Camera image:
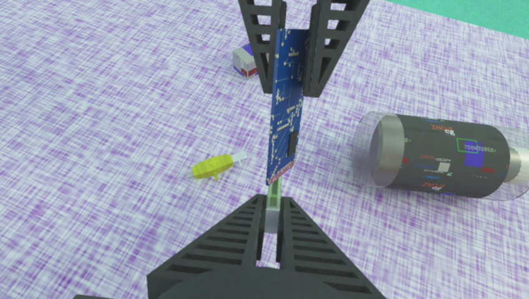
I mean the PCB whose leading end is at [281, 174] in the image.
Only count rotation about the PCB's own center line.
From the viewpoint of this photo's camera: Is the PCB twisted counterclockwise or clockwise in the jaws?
Clockwise
